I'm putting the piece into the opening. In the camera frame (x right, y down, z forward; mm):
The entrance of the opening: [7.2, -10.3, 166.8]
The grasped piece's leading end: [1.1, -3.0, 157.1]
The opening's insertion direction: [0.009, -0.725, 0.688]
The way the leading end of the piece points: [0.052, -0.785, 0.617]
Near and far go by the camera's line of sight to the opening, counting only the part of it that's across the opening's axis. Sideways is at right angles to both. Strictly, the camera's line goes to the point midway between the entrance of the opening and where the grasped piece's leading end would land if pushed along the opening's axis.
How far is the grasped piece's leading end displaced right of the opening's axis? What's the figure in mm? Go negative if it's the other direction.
-6

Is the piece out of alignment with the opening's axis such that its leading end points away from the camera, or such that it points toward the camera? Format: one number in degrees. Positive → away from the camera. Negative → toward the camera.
-5

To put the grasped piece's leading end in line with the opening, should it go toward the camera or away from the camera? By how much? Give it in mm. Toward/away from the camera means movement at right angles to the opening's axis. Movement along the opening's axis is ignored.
away, 2 mm

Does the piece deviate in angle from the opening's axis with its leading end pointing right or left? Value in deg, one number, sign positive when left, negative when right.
-3
